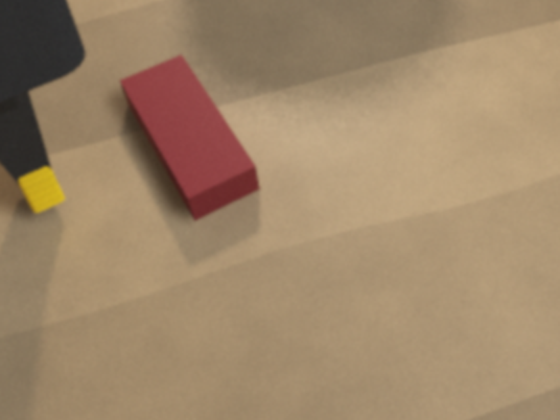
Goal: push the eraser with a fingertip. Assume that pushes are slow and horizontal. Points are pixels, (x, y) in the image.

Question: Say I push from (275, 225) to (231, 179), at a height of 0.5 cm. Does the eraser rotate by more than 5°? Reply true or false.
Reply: false
